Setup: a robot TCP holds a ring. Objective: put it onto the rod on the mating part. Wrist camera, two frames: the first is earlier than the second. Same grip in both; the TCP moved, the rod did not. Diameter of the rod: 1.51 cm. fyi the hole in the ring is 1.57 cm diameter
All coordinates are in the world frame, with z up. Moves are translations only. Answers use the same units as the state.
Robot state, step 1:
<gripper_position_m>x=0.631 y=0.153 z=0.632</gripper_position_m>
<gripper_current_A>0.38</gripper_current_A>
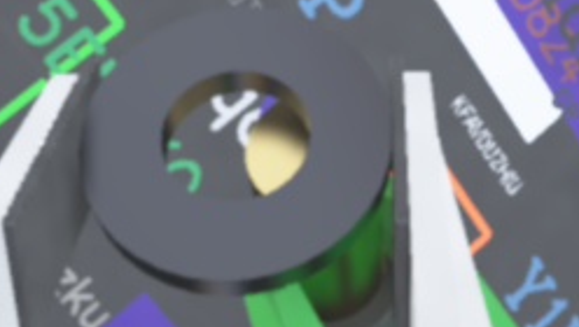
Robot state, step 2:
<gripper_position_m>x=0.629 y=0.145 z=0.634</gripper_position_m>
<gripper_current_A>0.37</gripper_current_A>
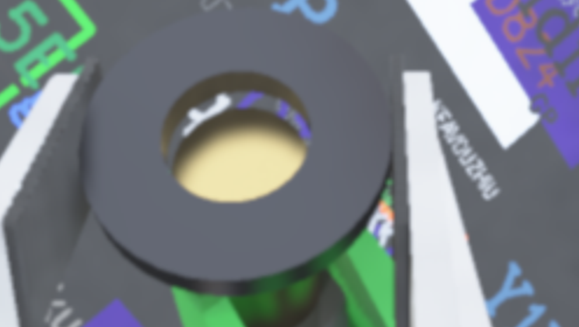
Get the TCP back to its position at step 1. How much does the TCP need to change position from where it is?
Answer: x=0.002 y=0.008 z=-0.002
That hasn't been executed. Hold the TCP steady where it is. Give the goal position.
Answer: x=0.629 y=0.145 z=0.634
